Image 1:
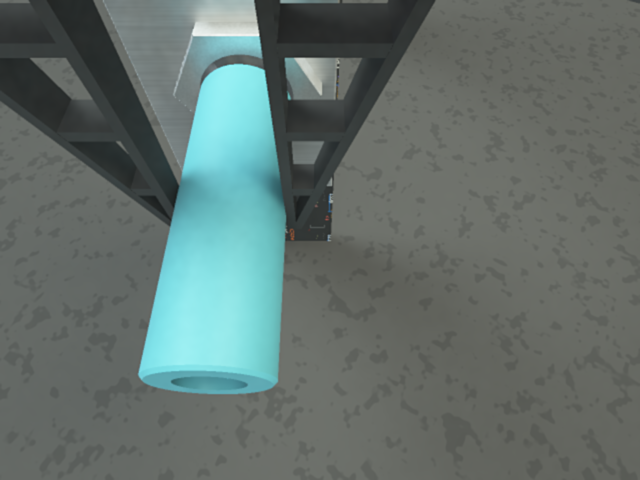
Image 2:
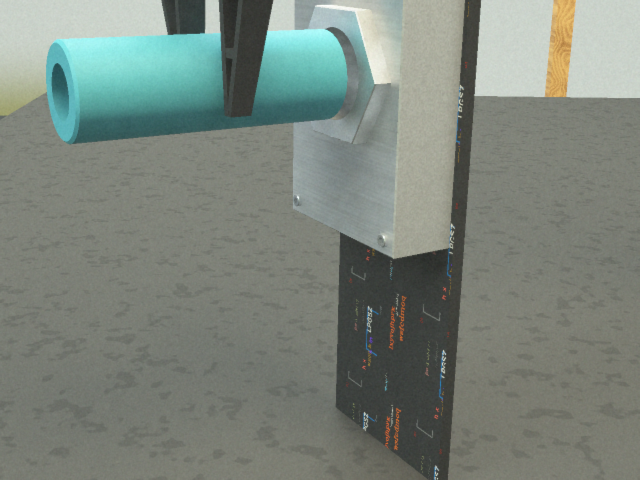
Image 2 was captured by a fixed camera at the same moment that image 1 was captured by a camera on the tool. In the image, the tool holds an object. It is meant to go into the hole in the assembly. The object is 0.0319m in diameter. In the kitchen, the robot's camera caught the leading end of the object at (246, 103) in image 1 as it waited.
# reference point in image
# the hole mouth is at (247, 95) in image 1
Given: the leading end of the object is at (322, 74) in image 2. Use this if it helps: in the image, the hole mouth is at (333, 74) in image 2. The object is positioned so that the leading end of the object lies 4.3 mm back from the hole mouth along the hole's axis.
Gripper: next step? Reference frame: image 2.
It's lined up and straight, so guide it straight in.
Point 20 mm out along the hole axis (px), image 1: (242, 137)
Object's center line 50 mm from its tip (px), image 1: (230, 224)
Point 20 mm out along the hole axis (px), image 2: (284, 77)
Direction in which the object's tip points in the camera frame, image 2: [0.85, -0.15, 0.50]
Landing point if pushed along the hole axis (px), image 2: (333, 74)
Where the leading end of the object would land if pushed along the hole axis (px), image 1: (247, 95)
